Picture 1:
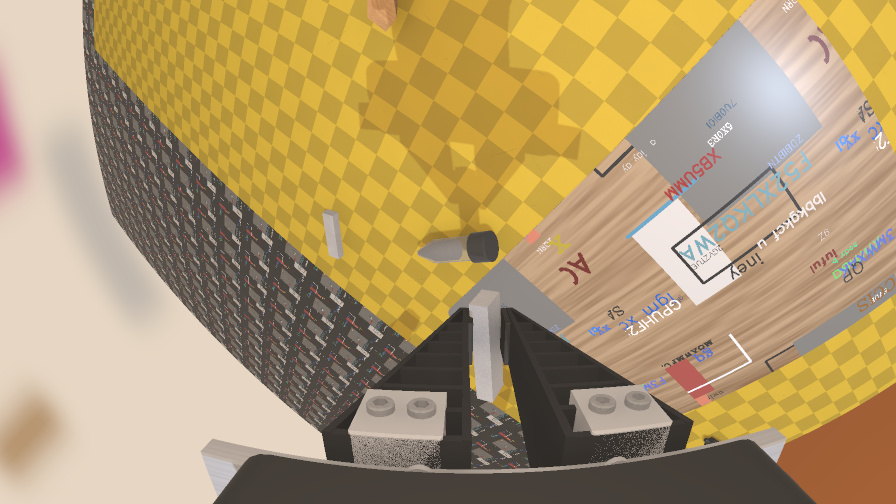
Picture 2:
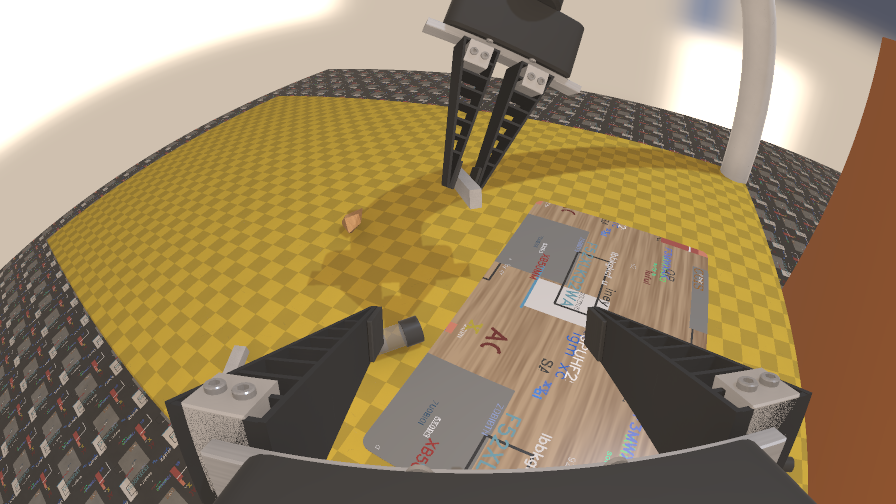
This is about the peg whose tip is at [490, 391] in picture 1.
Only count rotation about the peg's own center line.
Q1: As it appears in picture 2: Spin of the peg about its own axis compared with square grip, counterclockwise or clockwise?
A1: counterclockwise
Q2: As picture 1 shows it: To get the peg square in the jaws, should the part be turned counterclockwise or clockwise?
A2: counterclockwise
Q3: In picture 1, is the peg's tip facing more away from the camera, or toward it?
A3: away
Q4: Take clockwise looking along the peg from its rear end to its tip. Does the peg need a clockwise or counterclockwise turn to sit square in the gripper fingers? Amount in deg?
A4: 25.7° counterclockwise
